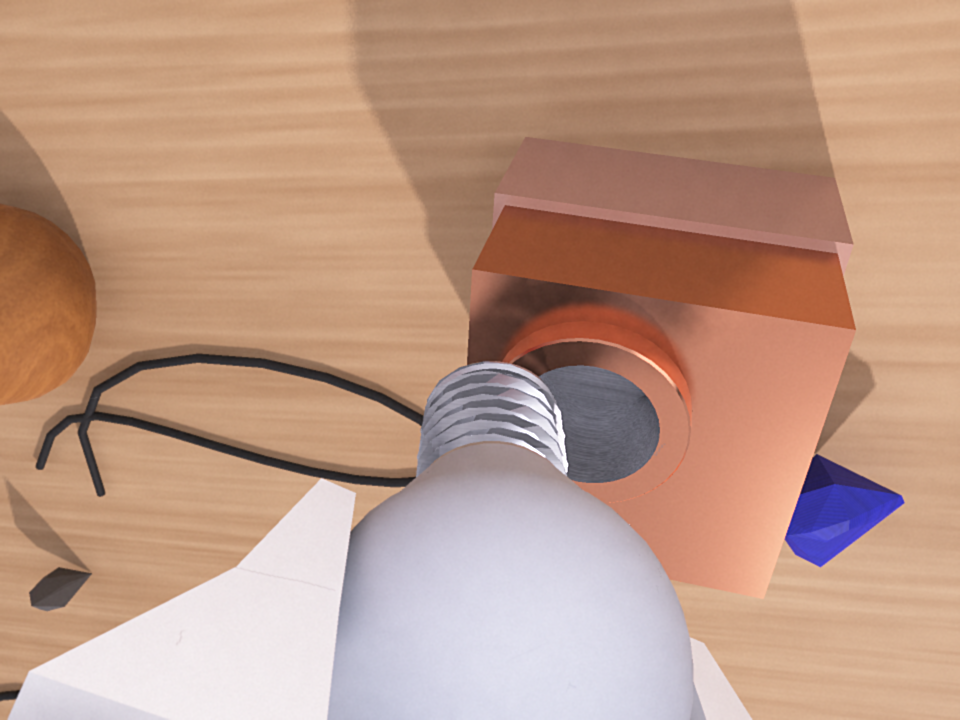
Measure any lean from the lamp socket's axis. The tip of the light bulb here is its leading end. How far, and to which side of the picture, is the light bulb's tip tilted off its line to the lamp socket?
11.7° to the left
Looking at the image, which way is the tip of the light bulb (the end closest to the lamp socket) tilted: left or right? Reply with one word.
left
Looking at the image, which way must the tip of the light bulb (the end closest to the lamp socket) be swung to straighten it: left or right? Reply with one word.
right
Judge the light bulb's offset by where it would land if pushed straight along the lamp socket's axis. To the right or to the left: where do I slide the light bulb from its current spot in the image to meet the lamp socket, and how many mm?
To the right, 17.3 mm
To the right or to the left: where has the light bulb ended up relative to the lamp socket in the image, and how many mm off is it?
To the left, 17.3 mm
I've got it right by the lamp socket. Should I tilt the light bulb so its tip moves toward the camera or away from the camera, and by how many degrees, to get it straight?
Tip toward the camera, 4.6°
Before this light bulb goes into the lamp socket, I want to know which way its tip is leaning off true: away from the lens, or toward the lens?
Away from the lens
